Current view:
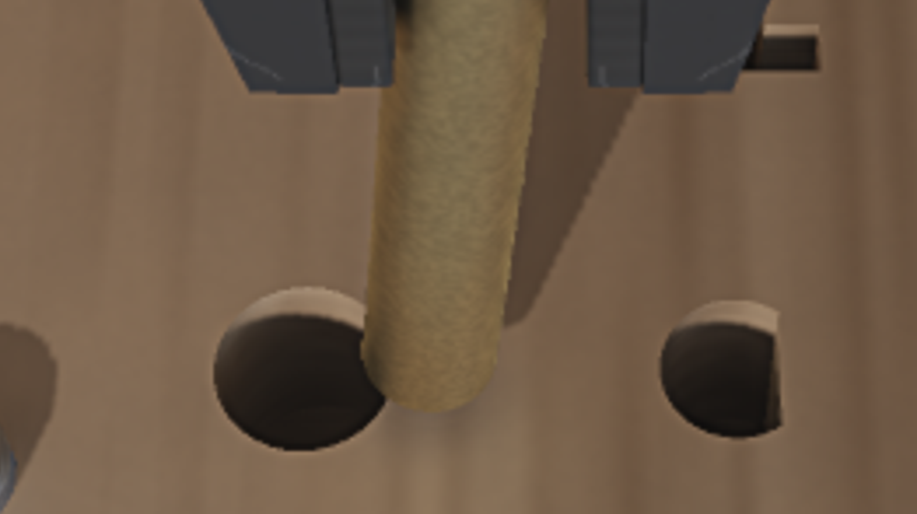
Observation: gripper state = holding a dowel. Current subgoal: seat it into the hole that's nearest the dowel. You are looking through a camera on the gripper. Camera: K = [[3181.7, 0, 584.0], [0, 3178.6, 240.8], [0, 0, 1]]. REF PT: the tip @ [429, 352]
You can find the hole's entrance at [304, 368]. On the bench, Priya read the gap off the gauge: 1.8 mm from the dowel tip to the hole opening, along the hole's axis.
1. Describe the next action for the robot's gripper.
Tilt the dowel's back end 5.6° to the left, pivoting on its tip. Move the dowel 5.7 mm to the left and 1.0 mm away from the viewer. Then slide it straight in.
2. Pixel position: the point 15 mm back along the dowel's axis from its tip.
[448, 178]
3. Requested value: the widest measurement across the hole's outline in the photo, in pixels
182
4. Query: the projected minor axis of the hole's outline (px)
162
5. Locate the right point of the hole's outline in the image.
[394, 355]
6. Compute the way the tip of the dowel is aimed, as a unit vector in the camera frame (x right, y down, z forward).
[-0.09, 0.50, 0.86]
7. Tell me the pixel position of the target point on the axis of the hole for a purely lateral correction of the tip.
[301, 350]
